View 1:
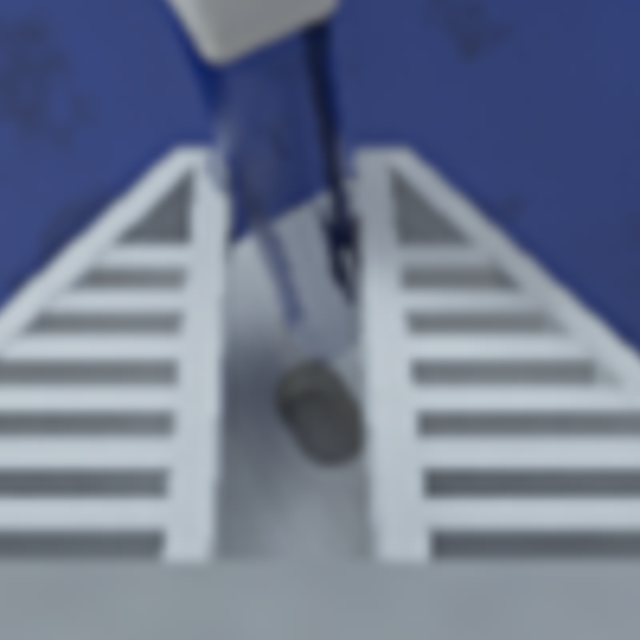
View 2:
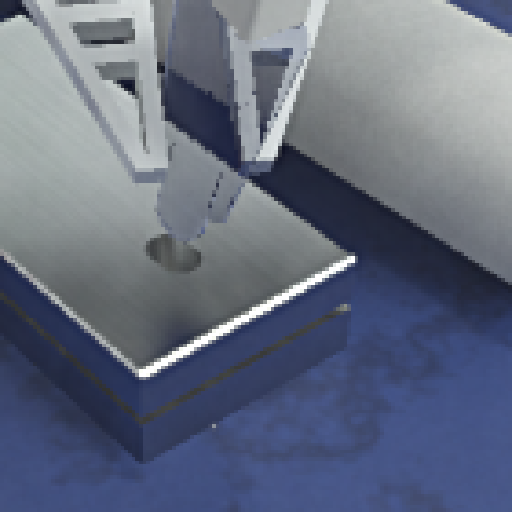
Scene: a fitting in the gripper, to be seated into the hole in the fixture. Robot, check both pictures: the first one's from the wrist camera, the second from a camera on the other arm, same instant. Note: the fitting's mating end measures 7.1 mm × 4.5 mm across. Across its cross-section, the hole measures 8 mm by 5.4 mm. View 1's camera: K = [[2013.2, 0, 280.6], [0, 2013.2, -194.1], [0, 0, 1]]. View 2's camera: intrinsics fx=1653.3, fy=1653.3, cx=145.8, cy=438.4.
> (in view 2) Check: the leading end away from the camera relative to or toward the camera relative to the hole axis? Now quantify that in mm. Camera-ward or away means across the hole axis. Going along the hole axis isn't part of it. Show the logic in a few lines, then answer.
View 2: leading end at [177, 224], hole at [173, 253]
View 1: leading end at [322, 328], hole at [321, 413]
Let g be the gap along the axis, d the offset away from view 2's camera, and s the offset to the right in view 2
s ≈ 0.5 mm
In view 2 it looks 3.4 mm out along the axis: 0.77 g + 0.64 d = 3.4
In view 1 it looks 5.7 mm out along the axis: 0.28 g - 0.96 d + 0.08 s = 5.7
Solving: g = 7.5 mm, d = -3.7 mm
Final answer: toward, 3.7 mm

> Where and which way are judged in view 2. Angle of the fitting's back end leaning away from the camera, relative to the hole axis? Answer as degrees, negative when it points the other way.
-13

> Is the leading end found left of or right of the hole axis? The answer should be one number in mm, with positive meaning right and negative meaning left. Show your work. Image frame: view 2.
Leading end at [177, 224], hole at [173, 253]
Gap along the axis ≈ 7.5 mm
Pushed straight in, it lands at [177, 273]
Its miss has a component of 4.1 px right
Scale that way ≈ 8.16 px/mm
Offset = 4.1 / 8.16 = 0.5 mm
Final answer: 0.5

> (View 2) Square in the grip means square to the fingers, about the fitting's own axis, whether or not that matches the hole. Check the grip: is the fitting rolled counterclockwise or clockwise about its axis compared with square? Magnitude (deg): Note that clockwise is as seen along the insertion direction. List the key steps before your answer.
Across its leading end, its midline runs from [165, 207] to [190, 241]
Square in the fingers, that would run from [174, 205] to [180, 243]
So it's rolled about 25° counterclockwise
Final answer: counterclockwise, 25 degrees

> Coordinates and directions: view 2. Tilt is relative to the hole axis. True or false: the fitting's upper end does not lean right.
false

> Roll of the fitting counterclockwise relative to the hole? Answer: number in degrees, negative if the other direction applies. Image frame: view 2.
-4
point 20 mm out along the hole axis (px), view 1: [325, 322]
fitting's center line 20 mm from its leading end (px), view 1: [279, 154]
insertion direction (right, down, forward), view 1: [0.01, 0.55, 0.84]
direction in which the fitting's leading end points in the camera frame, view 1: [0.15, 0.73, 0.67]
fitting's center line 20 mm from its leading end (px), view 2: [210, 110]
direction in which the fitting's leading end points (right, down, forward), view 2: [-0.16, 0.51, 0.85]
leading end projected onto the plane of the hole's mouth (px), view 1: [321, 362]
